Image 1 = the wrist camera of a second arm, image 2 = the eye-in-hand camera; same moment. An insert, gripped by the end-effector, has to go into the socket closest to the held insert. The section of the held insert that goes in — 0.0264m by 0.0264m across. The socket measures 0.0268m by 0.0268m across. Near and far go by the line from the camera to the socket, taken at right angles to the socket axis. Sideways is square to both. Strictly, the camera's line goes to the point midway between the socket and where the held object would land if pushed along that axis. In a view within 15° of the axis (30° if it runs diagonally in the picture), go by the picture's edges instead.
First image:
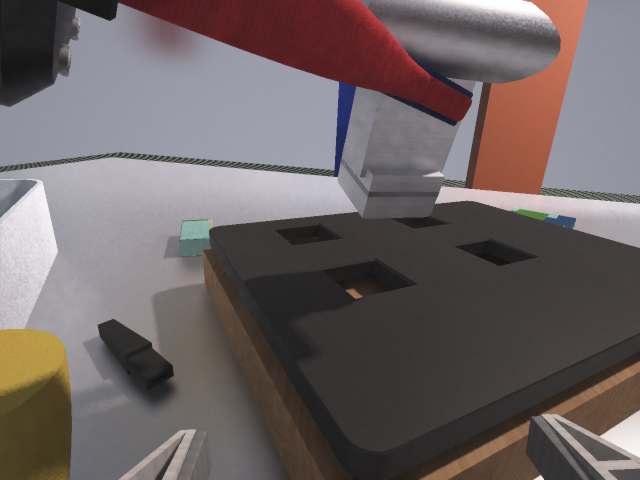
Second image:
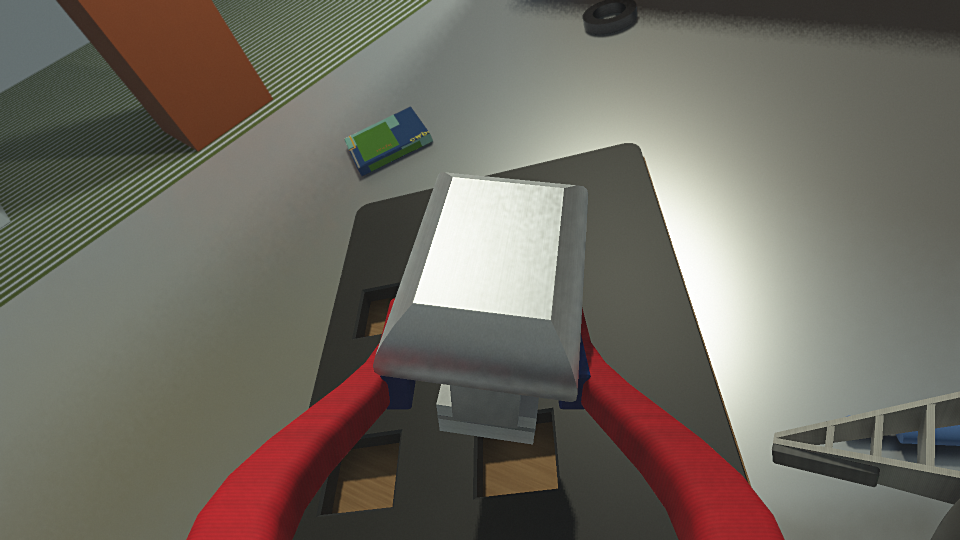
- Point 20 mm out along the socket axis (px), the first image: (370, 228)

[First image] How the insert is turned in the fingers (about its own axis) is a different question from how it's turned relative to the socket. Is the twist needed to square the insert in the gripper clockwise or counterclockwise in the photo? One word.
counterclockwise

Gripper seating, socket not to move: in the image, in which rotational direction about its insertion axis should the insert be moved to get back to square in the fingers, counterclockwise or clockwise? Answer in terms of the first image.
Counterclockwise
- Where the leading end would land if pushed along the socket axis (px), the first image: (373, 275)

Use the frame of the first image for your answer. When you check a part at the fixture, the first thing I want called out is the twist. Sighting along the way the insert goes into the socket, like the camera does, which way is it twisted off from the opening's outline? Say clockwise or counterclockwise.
clockwise
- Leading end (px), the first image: (380, 199)
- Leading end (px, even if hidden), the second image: (492, 398)

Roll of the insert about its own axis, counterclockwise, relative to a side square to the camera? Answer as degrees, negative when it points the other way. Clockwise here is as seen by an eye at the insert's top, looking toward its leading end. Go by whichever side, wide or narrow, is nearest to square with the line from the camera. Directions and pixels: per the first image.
31.8
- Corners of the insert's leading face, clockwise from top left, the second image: (459, 357), (538, 368), (530, 444), (442, 431)
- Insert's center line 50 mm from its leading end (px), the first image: (423, 51)
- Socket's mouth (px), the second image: (514, 452)
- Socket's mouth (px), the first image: (366, 275)

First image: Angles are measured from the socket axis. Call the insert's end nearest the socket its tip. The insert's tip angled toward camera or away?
away

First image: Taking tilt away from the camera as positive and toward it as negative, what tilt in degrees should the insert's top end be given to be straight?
+13.6°
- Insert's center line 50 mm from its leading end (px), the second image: (494, 288)
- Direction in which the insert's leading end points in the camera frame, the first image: [-0.15, 0.81, 0.56]
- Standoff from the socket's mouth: 3.13 cm

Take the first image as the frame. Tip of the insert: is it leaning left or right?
Left.
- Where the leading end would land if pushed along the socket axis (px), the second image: (518, 444)
